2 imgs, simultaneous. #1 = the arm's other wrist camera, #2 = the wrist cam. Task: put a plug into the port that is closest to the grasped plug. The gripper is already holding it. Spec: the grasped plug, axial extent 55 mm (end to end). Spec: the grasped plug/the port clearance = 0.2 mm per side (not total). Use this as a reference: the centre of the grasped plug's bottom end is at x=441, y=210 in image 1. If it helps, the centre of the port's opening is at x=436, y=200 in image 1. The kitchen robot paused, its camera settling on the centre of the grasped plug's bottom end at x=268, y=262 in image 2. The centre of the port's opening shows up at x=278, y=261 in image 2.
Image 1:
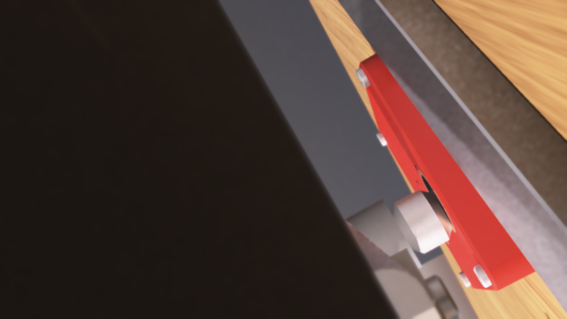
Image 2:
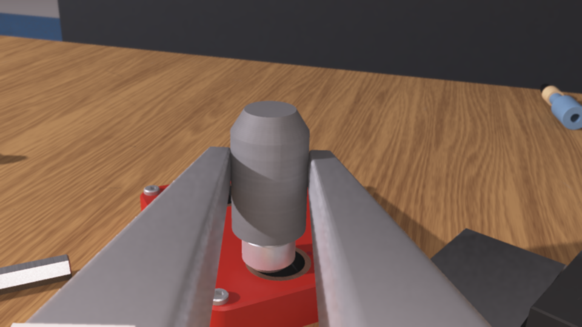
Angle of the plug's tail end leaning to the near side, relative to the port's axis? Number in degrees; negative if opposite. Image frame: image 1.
0
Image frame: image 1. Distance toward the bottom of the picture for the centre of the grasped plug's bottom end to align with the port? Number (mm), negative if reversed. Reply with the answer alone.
-3.4
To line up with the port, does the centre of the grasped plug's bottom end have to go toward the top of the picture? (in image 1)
Yes
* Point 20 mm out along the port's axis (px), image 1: x=380, y=230
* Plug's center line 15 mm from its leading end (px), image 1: x=399, y=233
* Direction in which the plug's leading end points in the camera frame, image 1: [0.86, -0.50, -0.11]
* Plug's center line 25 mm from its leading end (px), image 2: x=269, y=196
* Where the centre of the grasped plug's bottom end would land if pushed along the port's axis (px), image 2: x=268, y=262
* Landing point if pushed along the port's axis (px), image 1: x=441, y=209
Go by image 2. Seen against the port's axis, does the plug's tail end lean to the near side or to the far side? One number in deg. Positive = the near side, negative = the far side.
0
